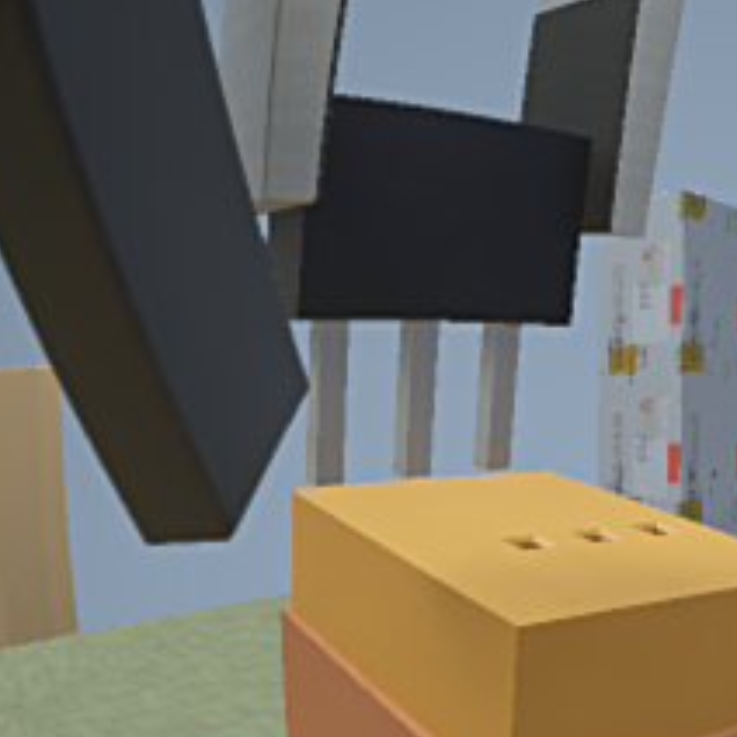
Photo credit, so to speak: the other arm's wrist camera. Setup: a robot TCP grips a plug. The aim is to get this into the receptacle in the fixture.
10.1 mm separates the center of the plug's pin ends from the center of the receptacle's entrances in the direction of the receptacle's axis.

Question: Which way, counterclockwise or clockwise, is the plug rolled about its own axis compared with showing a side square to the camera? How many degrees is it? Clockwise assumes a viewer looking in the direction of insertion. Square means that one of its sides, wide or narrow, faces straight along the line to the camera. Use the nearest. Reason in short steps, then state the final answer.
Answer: Across its leading end, its midline runs from (311, 484) to (502, 466)
Square to the camera, that would run from (305, 473) to (518, 476)
So it's rolled about 27° counterclockwise
Answer: counterclockwise, 27°
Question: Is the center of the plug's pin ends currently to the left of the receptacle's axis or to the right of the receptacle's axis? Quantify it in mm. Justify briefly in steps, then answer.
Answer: Leading end at (412, 474), receptacle at (596, 535)
Gap along the axis ≈ 10.1 mm
Pushed straight in, it lands at (408, 550)
Its miss has a component of 186.7 px left
Scale that way ≈ 7.2 px/mm
Offset = 186.7 / 7.2 = 25.9 mm
Answer: left, 25.9 mm
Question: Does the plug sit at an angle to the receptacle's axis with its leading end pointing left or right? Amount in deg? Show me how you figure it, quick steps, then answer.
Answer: Leading end at (412, 474)
30 mm back along its center line: (427, 236)
If it were straight, that would be at (431, 236)
The difference has a component of 4.0 px left
At about 8.08 px/mm, that's 4.0 / 8.08 = 0.5 mm
Its tail end leans asin(0.5 / 30) = 1° that way, so its leading end points right
Answer: right, 1°
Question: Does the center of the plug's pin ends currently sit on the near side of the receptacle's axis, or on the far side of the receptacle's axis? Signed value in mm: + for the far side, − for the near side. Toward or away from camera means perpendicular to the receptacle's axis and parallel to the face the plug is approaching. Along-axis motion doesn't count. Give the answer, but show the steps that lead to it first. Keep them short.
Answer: Leading end at (412, 474), receptacle at (596, 535)
Gap along the axis ≈ 10.1 mm
Pushed straight in, it lands at (408, 550)
Its miss has a component of 27.4 px to the near side
Scale that way ≈ 1.92 px/mm
Offset = 27.4 / 1.92 = 14.3 mm
Answer: -14.3
